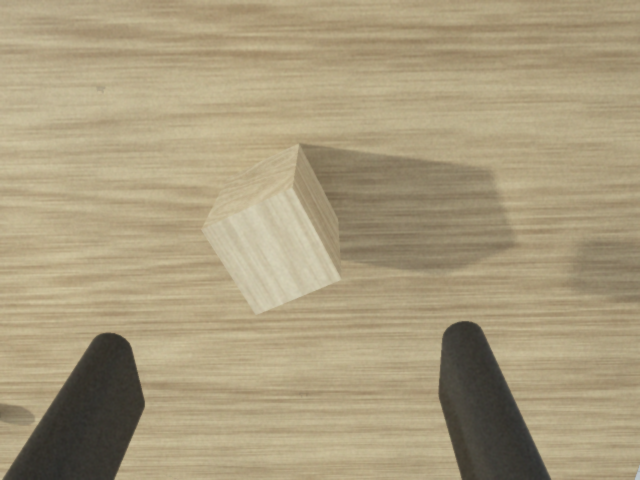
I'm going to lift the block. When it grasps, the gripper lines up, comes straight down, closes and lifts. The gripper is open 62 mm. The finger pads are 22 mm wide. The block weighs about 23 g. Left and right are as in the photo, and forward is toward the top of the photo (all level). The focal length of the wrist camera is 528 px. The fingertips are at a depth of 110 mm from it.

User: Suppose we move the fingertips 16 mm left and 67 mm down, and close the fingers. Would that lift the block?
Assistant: Yes.

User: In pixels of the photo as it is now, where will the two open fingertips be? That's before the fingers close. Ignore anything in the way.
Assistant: [154, 234] and [347, 227]

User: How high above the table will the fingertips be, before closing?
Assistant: 22 mm

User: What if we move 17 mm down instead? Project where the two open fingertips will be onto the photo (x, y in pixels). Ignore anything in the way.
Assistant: [163, 323] and [424, 315]

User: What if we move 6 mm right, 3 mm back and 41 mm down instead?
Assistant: [210, 282] and [431, 274]

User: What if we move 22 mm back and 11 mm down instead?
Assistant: [167, 411] and [421, 404]
